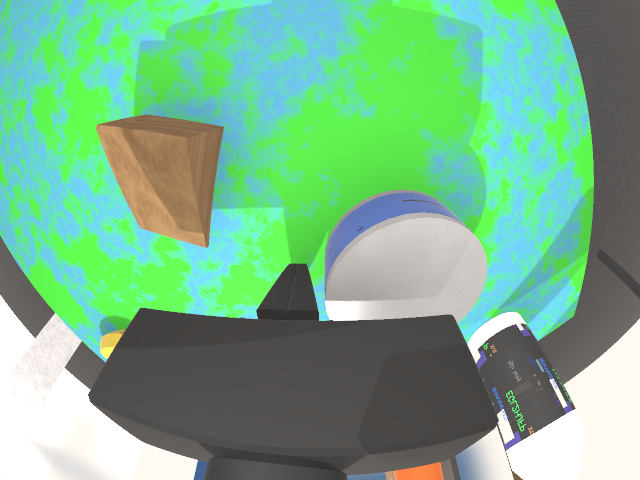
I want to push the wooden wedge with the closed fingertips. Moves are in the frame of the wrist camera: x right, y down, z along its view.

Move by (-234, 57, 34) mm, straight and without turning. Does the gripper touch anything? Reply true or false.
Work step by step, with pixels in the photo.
Path of the gripper's tip: (298, 273) to (84, 312)
Height above the table: 6 mm to 6 mm
Nothing is in the way.
Answer: false

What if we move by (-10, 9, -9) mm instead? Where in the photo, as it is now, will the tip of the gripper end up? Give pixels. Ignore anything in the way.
(278, 290)

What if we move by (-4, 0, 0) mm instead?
(291, 273)

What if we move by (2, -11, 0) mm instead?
(302, 254)
